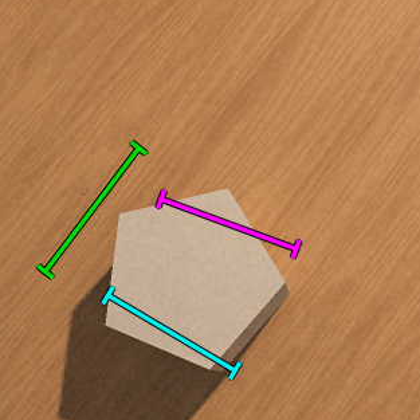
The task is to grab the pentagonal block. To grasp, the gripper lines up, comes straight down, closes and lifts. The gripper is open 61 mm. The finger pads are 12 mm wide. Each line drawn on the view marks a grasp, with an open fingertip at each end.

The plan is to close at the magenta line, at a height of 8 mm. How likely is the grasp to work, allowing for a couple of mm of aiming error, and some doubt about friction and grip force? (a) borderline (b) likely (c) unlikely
c
